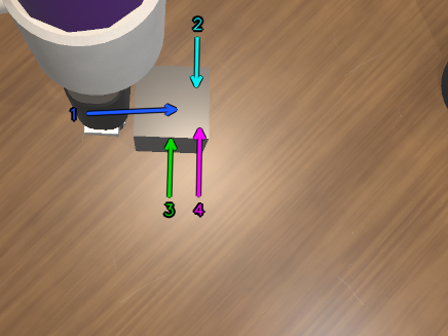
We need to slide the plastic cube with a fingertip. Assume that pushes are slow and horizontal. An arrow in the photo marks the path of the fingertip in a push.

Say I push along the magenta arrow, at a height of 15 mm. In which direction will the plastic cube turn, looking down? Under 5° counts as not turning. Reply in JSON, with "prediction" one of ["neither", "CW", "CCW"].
{"prediction": "CCW"}
